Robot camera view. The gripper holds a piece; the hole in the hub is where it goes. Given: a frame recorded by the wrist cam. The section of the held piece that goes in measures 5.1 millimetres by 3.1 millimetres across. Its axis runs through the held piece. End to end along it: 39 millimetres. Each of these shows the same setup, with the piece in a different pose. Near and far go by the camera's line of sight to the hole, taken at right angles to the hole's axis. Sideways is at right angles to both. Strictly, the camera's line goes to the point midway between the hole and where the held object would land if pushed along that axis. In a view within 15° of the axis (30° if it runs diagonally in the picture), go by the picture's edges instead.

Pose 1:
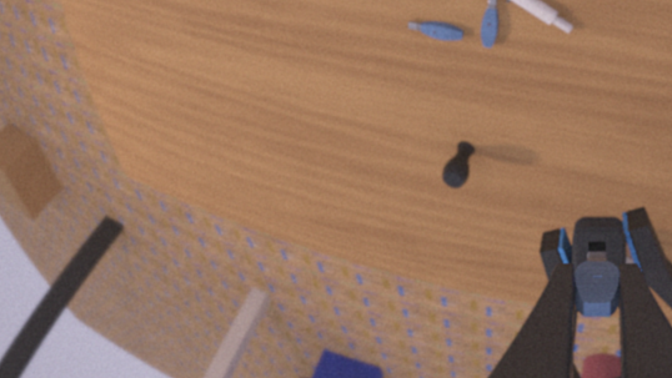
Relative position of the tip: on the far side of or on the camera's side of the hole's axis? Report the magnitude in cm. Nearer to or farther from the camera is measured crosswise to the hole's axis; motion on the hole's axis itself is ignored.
0.00 cm
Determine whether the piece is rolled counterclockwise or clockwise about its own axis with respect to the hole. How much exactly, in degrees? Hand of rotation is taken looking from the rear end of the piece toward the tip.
0 degrees
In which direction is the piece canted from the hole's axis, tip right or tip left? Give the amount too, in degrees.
0 degrees
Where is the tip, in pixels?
x=597, y=256
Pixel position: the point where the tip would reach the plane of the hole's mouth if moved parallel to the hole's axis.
x=597, y=246

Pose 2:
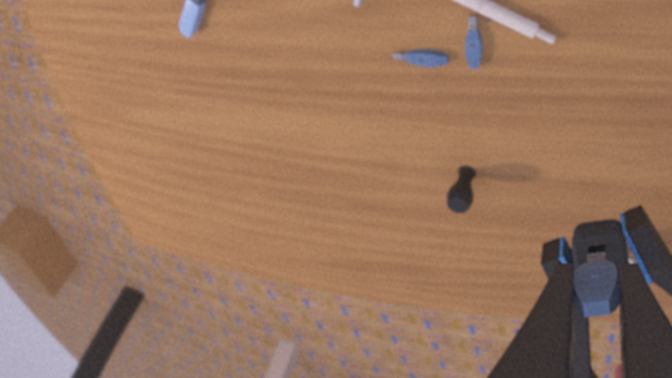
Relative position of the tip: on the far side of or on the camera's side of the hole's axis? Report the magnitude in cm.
0.00 cm
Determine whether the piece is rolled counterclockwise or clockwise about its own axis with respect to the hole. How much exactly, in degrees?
0 degrees
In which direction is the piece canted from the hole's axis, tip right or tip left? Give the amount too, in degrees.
0 degrees
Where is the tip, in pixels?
x=597, y=257
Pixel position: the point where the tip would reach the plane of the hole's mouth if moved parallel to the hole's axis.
x=597, y=250

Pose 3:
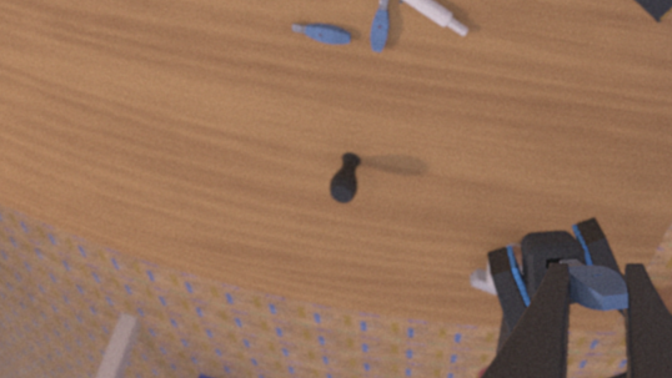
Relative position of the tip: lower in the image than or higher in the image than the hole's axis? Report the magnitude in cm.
0.05 cm lower
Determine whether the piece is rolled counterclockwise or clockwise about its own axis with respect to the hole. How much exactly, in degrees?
2 degrees clockwise
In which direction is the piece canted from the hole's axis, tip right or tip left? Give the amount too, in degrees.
2 degrees left
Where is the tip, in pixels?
x=568, y=264
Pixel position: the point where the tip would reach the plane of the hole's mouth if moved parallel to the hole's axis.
x=568, y=264

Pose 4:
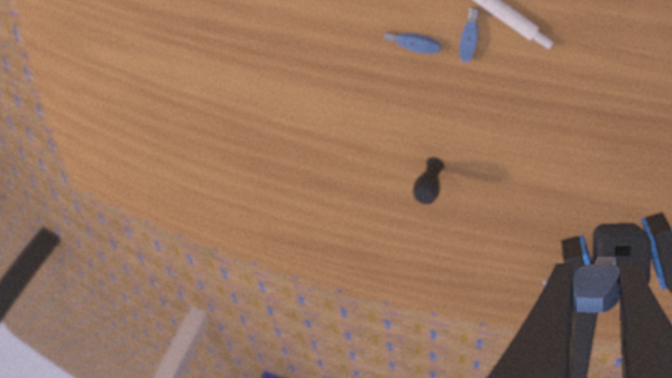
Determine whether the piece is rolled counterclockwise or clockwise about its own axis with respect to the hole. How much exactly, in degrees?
0 degrees
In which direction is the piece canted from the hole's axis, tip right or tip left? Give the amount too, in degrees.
10 degrees right
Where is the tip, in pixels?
x=606, y=262
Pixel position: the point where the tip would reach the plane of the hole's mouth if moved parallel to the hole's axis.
x=601, y=252

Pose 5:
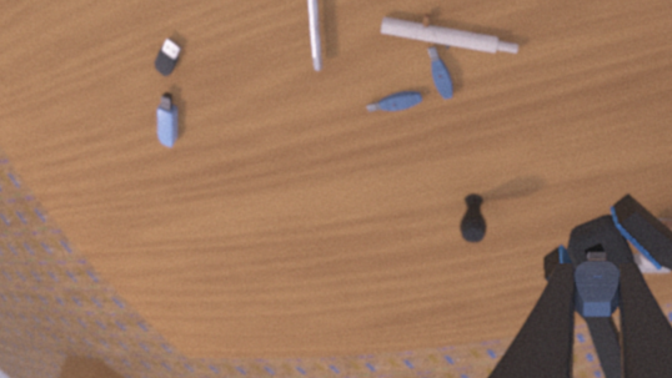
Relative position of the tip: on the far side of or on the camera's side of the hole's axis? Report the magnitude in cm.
0.09 cm to the far side
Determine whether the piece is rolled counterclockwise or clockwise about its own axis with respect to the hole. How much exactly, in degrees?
23 degrees clockwise
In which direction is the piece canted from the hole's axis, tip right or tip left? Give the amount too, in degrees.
0 degrees
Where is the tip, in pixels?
x=597, y=257
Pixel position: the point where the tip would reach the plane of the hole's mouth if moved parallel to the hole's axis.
x=597, y=254

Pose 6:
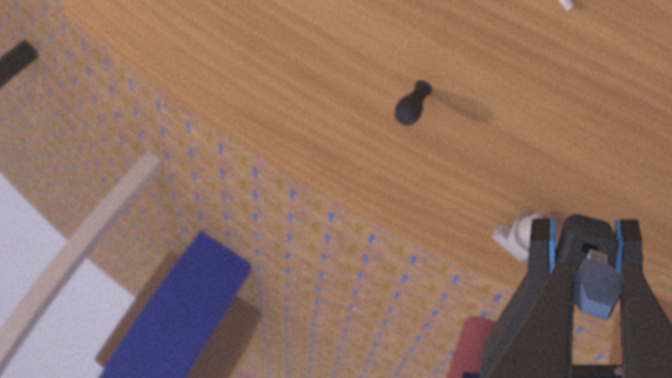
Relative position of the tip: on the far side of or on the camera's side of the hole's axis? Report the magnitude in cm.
0.17 cm to the camera's side
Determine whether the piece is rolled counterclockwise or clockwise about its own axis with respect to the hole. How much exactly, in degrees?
4 degrees clockwise
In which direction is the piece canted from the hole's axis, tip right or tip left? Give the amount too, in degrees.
6 degrees right
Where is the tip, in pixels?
x=596, y=256
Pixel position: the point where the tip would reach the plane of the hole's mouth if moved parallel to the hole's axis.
x=591, y=242

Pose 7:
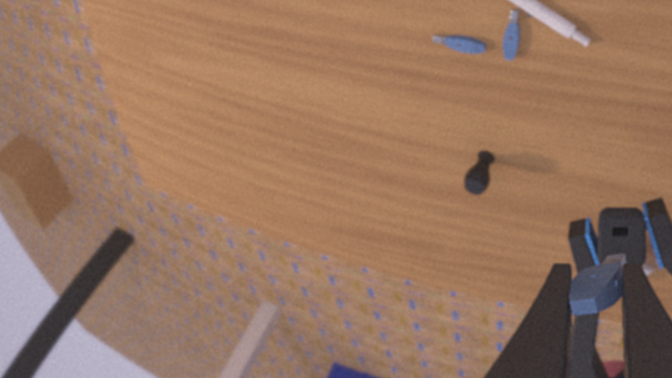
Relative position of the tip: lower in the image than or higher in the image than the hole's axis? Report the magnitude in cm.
0.13 cm lower
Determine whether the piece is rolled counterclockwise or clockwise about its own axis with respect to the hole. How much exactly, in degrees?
12 degrees counterclockwise
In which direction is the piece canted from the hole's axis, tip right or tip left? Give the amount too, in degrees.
11 degrees right
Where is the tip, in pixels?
x=616, y=259
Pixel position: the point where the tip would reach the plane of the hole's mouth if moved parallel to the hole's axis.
x=615, y=235

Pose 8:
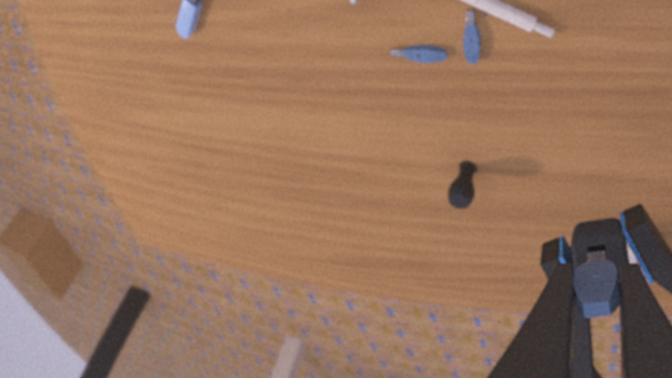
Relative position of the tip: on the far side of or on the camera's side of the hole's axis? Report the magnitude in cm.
0.00 cm
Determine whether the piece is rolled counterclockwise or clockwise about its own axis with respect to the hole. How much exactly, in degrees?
0 degrees
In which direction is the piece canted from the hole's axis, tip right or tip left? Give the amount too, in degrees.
0 degrees
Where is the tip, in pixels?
x=596, y=256
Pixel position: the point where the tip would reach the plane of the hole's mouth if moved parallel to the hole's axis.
x=596, y=250
